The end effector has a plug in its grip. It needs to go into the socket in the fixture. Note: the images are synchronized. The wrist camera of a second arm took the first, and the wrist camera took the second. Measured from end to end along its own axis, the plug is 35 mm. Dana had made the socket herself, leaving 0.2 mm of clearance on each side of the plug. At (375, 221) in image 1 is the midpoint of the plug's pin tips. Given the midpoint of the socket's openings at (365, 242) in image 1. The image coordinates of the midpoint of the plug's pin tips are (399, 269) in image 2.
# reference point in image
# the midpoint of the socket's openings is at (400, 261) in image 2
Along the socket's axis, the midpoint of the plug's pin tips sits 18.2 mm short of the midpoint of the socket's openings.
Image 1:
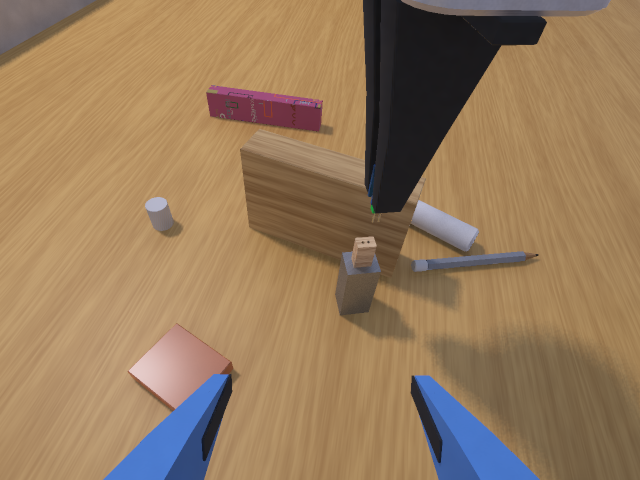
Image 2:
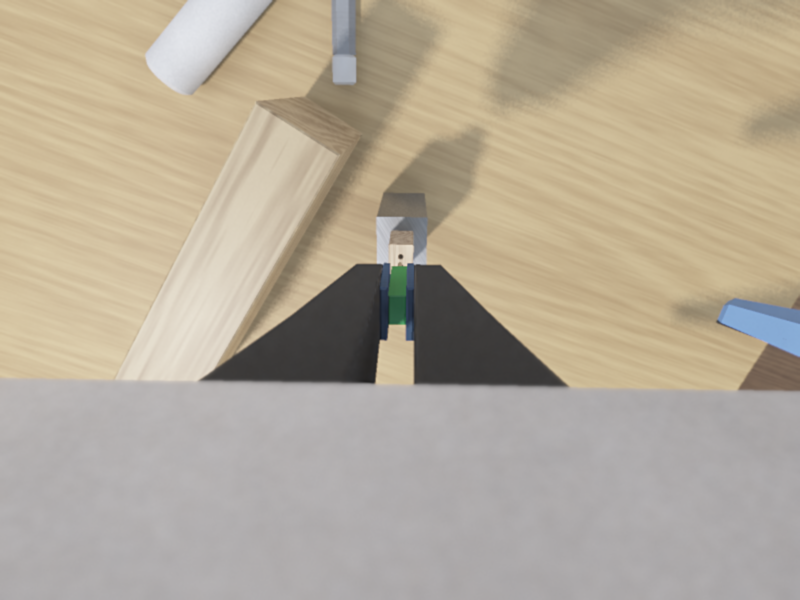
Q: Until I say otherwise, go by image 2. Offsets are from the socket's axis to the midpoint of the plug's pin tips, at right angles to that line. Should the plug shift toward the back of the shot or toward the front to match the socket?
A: Toward the back
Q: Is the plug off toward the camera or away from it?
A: toward
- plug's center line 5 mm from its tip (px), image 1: (376, 215)
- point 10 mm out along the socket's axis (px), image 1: (368, 231)
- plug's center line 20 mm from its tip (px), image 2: (398, 290)
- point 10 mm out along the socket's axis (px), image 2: (400, 270)
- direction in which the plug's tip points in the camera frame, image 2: [0.02, -0.35, 0.94]
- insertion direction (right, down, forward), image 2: [0.02, -0.35, 0.94]
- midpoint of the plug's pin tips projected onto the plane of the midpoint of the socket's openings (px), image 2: (400, 253)
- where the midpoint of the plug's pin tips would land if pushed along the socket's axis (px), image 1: (370, 241)
